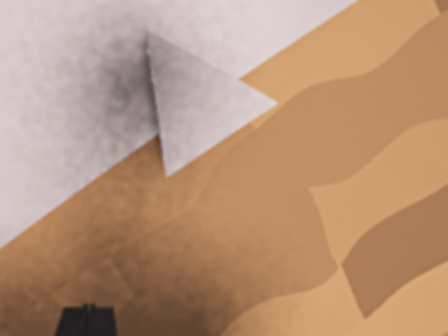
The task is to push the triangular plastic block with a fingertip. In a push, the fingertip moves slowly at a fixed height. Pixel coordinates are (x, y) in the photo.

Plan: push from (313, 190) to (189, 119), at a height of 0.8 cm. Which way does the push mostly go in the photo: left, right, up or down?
left

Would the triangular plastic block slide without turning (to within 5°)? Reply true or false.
false
